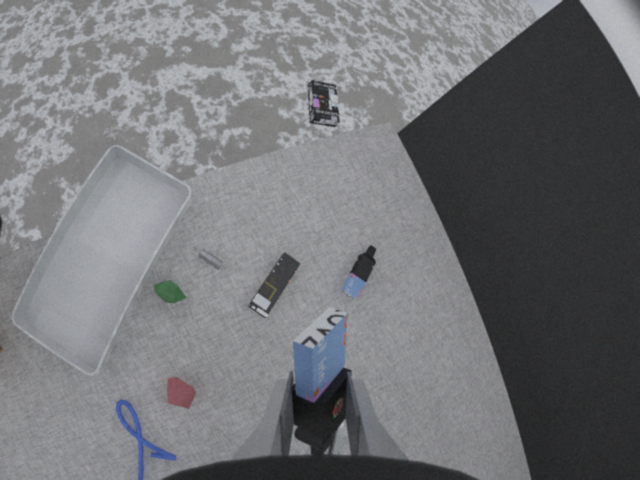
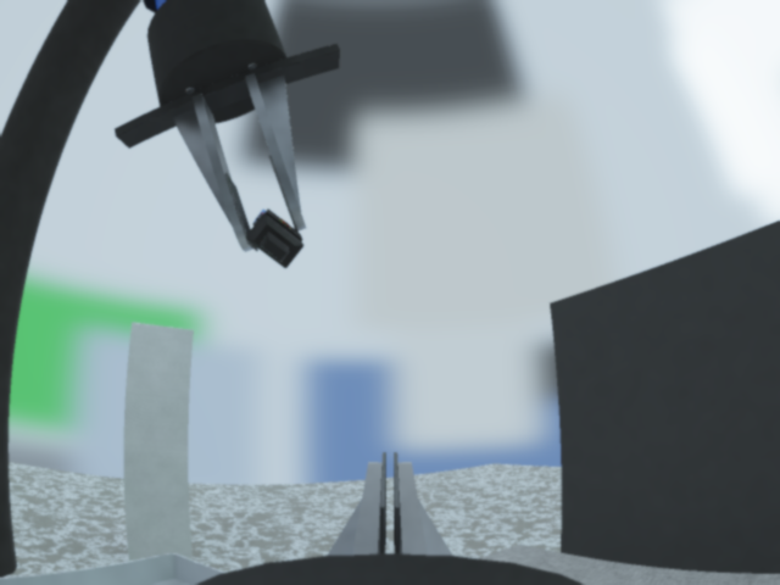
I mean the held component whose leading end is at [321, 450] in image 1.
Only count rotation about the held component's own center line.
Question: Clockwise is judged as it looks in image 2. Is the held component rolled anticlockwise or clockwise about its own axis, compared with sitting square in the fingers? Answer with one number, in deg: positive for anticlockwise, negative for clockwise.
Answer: 31
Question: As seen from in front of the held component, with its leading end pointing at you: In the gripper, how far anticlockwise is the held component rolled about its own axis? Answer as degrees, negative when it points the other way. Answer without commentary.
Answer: 31
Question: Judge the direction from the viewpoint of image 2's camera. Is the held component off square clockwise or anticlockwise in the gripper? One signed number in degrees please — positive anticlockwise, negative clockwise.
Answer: 31
